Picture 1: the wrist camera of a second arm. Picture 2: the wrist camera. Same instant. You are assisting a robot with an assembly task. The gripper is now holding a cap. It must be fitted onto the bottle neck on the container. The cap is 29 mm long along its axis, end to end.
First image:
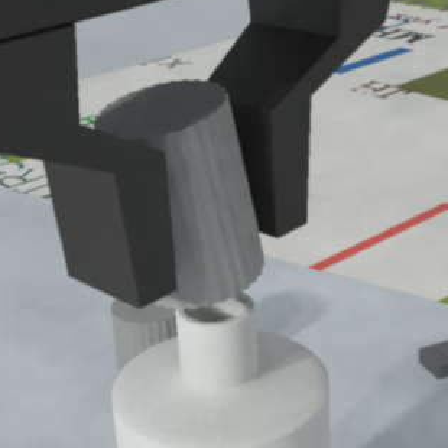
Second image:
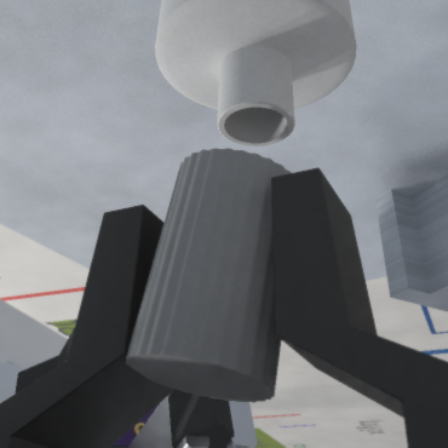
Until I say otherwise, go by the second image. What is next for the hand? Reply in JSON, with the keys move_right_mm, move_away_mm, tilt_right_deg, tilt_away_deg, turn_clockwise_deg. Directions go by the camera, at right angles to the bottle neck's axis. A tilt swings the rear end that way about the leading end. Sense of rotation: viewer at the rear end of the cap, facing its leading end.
{"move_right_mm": 2.8, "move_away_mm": -3.4, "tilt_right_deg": 10, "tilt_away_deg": -1, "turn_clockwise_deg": 0}
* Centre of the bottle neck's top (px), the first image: [215, 305]
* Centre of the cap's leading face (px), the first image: [203, 272]
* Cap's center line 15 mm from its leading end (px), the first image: [182, 191]
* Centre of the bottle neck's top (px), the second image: [256, 125]
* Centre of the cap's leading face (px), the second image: [239, 181]
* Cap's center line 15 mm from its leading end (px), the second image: [220, 272]
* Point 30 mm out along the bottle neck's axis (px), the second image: [257, 311]
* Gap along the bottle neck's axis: 9 mm
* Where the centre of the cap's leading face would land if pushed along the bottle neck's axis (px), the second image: [239, 136]
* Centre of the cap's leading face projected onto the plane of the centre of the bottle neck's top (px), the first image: [206, 318]
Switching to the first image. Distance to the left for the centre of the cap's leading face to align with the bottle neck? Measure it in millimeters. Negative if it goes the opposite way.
-2
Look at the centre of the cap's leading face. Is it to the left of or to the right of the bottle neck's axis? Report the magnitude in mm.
2 mm left
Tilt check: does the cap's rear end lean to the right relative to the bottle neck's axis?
No
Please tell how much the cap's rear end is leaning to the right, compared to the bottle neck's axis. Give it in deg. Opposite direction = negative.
-8.8
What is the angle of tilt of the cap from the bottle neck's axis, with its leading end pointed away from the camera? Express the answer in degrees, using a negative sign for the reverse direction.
4.6
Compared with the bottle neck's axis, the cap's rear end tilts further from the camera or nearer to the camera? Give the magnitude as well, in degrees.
4.6° nearer
